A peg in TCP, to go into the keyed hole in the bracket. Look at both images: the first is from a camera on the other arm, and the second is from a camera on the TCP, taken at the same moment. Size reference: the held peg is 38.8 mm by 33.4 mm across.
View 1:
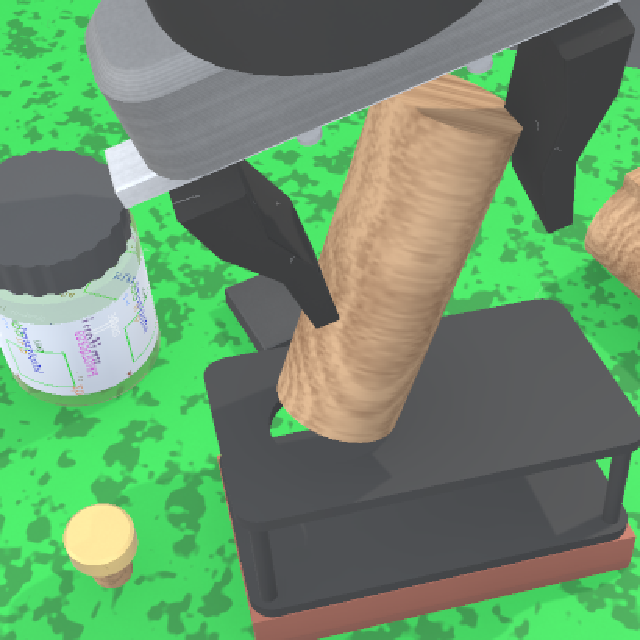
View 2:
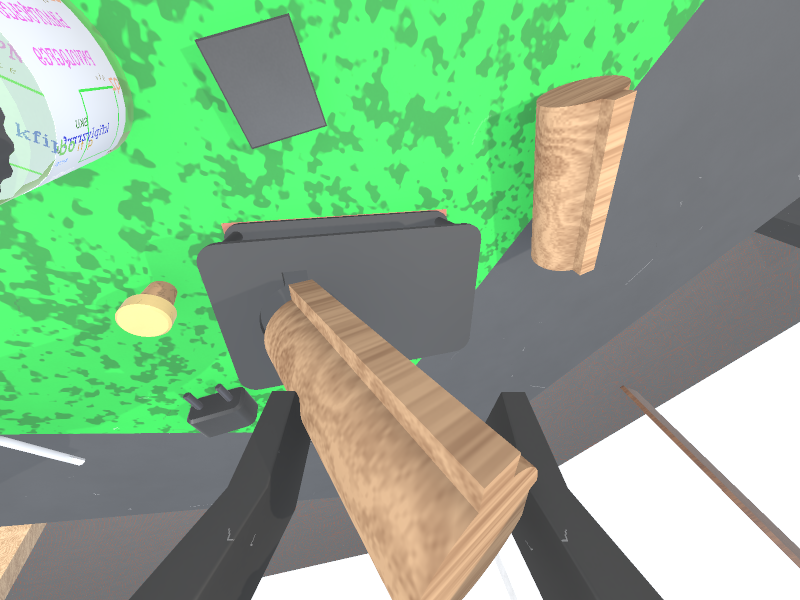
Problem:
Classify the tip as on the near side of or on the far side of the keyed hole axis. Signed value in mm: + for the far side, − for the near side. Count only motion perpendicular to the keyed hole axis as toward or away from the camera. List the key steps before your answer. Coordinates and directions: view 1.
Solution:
View 1: tip at (337, 401), keyed hole at (330, 418)
View 2: tip at (309, 332), keyed hole at (304, 320)
Let g be the gap along the axis, d the offset away from view 1's camera, and s the offset to the right in view 1
s ≈ 2.2 mm
In view 1 it looks 4.6 mm out along the axis: 0.74 g + 0.68 d = 4.6
In view 2 it looks 4.7 mm out along the axis: 0.5 g - 0.87 d - 0.02 s = 4.7
Solving: g = 7.3 mm, d = -1.2 mm
=> -1.2
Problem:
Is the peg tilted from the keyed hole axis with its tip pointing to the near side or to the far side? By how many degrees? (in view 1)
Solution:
near side, 4 degrees
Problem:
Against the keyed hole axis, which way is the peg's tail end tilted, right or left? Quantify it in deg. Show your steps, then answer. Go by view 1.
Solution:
Tip at (337, 401)
50 mm back along its center line: (398, 241)
If it were straight, that would be at (325, 242)
The difference has a component of 73.0 px right
At about 4.2 px/mm, that's 73.0 / 4.2 = 17.4 mm
Its tail end leans asin(17.4 / 50) = 20° that way, so its tip points left
=> right, 20 degrees
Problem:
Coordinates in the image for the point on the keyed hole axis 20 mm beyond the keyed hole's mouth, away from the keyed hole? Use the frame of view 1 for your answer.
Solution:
(326, 362)
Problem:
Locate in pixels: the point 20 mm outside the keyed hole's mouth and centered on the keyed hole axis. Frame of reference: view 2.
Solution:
(302, 348)
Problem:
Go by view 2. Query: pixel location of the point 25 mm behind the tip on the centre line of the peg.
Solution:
(335, 365)
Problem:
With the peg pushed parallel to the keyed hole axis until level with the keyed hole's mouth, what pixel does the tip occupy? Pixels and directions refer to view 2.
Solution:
(309, 323)
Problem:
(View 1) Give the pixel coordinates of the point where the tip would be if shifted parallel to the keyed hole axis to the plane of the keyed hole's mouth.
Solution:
(338, 421)
